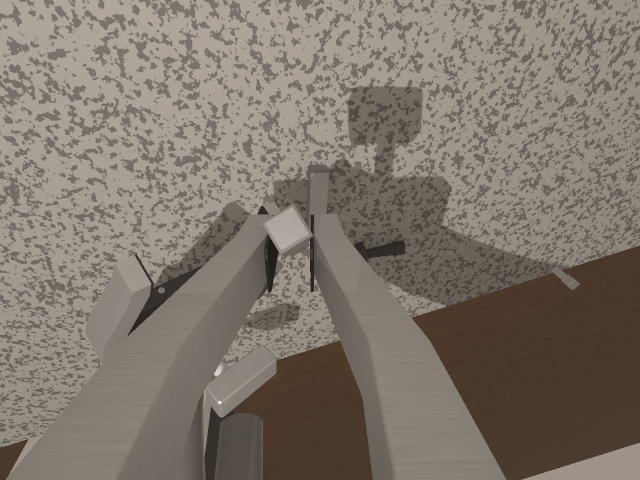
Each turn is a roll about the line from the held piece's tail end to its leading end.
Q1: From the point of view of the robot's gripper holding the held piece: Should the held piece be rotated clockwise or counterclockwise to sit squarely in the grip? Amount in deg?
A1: clockwise, 31 degrees
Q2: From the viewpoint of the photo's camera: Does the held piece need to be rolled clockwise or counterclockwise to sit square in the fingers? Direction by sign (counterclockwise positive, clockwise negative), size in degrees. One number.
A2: -31
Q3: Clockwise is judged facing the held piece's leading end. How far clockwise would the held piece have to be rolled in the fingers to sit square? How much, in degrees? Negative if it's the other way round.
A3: -31
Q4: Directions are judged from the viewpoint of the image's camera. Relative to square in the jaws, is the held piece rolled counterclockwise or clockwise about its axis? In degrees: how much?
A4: counterclockwise, 31 degrees
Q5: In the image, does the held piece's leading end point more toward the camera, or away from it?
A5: away
